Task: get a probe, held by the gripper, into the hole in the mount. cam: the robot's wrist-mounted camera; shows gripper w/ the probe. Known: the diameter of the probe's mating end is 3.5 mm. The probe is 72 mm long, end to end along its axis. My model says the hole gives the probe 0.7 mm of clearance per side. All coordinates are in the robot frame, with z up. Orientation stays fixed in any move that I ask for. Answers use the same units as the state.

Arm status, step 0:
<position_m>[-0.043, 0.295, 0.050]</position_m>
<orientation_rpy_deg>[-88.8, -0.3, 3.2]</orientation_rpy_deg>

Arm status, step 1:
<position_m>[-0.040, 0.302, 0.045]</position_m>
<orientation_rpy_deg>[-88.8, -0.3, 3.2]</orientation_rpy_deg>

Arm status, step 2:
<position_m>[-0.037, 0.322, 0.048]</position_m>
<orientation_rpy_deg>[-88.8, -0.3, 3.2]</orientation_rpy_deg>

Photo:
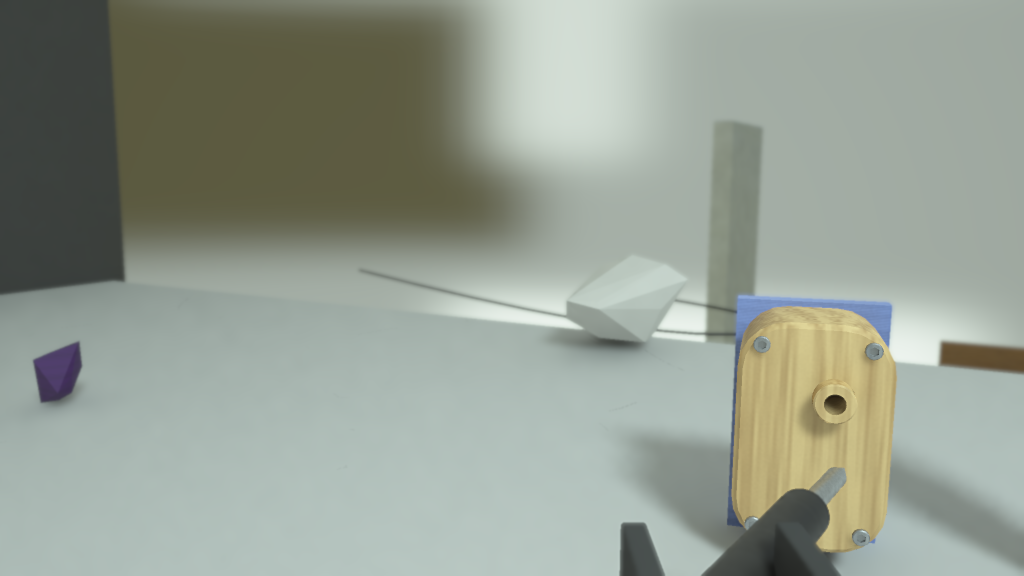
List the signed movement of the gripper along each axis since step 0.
[0.006, 0.027, -0.002]
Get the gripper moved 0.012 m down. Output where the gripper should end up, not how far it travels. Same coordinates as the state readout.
[-0.037, 0.322, 0.036]
